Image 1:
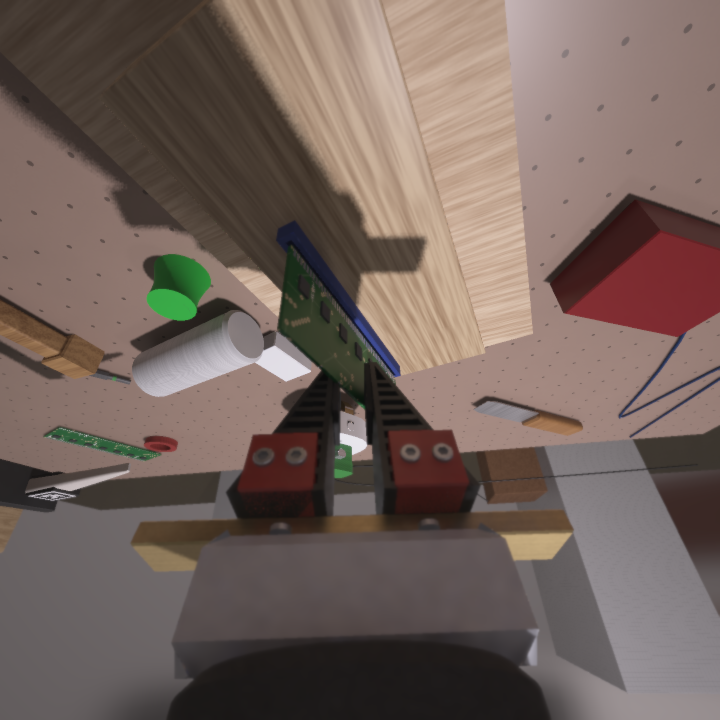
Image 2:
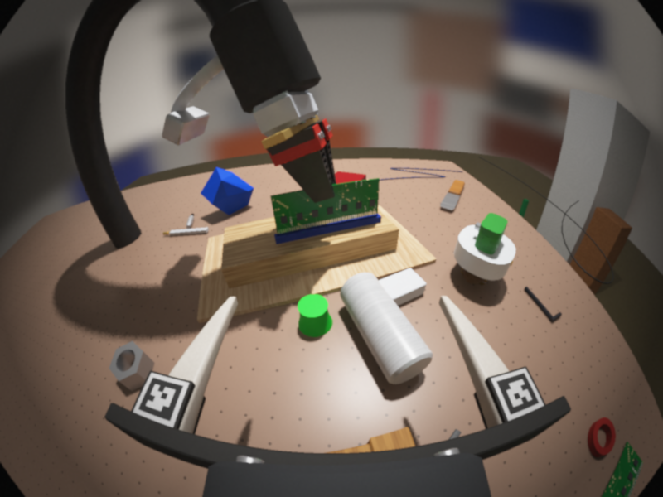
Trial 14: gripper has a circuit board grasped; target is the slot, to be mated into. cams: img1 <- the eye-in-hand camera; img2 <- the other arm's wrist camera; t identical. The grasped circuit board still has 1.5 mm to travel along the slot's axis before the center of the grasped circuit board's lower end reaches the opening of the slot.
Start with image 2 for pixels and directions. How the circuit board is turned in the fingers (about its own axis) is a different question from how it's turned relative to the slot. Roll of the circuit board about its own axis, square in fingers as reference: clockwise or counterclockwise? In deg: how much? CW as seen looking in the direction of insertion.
counterclockwise, 26 degrees
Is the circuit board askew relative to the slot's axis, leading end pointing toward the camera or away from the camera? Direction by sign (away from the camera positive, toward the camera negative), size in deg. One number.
0
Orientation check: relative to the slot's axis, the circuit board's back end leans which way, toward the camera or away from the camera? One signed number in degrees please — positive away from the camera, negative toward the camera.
0
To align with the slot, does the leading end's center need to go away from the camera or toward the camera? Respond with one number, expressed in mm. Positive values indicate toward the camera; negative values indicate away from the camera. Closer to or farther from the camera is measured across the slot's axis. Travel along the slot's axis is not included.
0
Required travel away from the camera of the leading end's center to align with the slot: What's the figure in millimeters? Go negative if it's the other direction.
0
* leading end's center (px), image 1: (354, 327)
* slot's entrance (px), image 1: (353, 325)
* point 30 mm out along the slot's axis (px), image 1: (355, 382)
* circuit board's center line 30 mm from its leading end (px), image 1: (356, 385)
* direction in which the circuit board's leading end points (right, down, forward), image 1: [-0.03, -0.84, 0.55]
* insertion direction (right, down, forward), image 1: [-0.03, -0.84, 0.54]
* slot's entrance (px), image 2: (329, 224)
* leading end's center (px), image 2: (329, 222)
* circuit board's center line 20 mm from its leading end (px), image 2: (328, 203)
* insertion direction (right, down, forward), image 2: [0.04, 0.81, 0.59]
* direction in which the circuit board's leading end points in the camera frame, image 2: [0.04, 0.81, 0.59]
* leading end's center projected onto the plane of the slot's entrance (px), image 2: (329, 224)
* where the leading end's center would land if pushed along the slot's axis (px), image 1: (354, 325)
